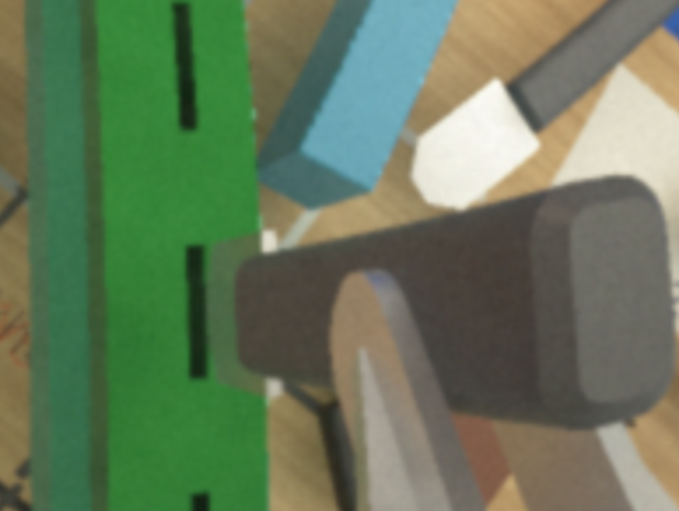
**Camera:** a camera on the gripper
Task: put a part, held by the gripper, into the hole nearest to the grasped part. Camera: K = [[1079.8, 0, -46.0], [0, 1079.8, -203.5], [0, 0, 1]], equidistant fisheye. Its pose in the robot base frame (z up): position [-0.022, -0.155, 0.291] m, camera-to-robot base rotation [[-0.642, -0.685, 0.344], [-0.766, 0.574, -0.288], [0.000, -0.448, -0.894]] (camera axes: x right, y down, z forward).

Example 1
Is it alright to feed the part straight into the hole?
Yes. It's lined up and straight, so push it straight in.
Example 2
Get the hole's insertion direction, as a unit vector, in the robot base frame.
[0.00, 0.00, -1.00]
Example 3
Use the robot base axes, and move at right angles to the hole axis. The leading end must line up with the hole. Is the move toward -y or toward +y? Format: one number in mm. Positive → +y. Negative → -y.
0.0
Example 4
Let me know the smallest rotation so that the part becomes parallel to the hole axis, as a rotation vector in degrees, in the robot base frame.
[0, 0, 0]
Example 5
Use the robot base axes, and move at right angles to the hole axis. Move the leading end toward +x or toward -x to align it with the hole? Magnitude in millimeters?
0.0 mm
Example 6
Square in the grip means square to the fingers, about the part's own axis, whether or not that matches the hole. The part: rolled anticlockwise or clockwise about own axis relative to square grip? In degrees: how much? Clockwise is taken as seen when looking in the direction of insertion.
0°
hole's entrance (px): [197, 312]
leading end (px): [209, 312]
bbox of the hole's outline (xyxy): [184, 243, 208, 380]
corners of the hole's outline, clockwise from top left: [184, 244], [203, 243], [208, 379], [189, 380]
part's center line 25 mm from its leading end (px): [246, 313]
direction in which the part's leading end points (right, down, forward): [0.00, 0.45, 0.90]
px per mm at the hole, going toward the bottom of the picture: 5.2
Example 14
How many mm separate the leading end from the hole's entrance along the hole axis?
Can't tell exactly from nearly end-on: roughly 0 to 20 mm. A side view would help.
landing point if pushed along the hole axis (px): [197, 312]
